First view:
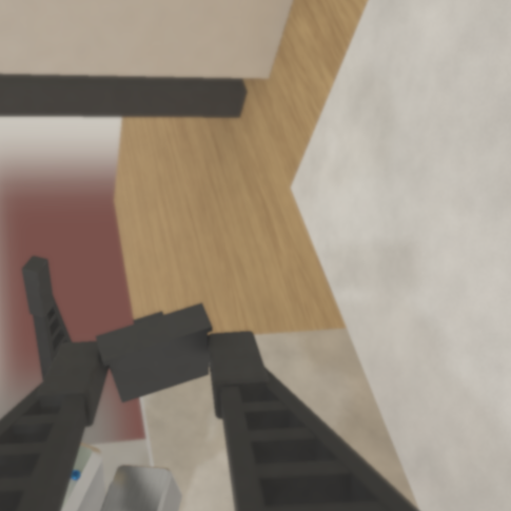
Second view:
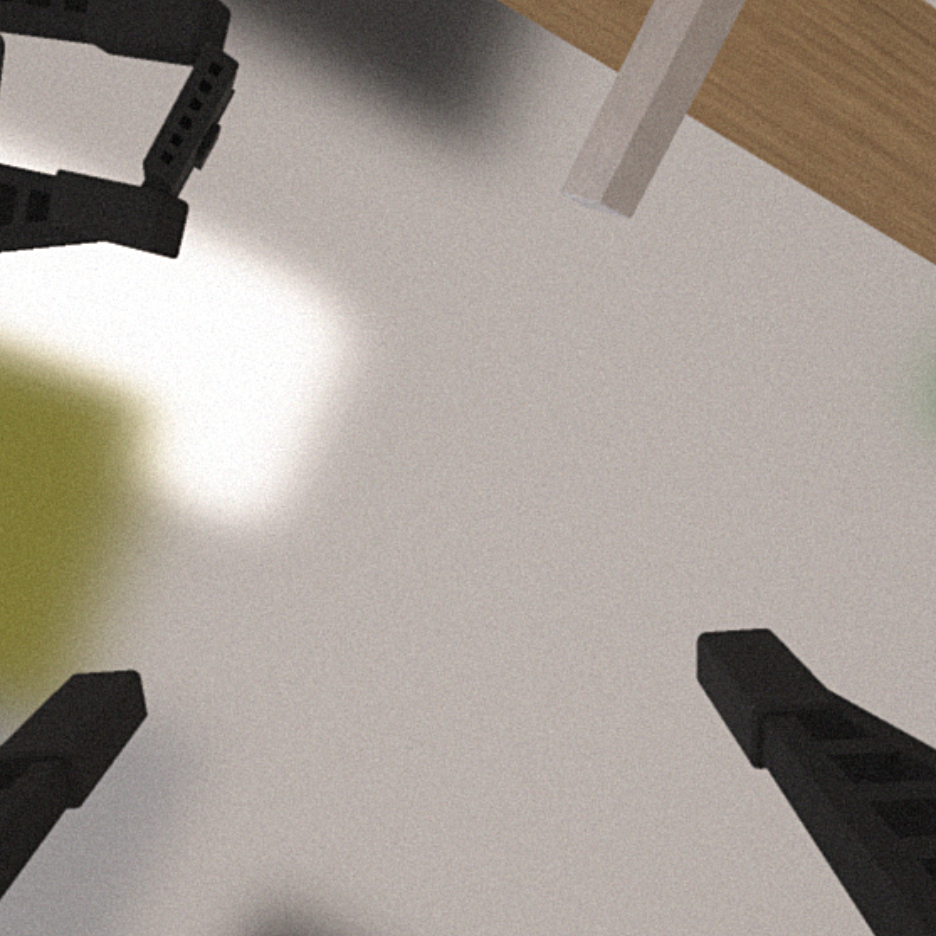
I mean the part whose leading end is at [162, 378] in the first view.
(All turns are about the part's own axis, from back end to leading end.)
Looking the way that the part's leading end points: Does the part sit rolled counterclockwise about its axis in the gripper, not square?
Yes
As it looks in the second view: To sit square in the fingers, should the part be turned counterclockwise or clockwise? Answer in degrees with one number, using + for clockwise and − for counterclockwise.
-16
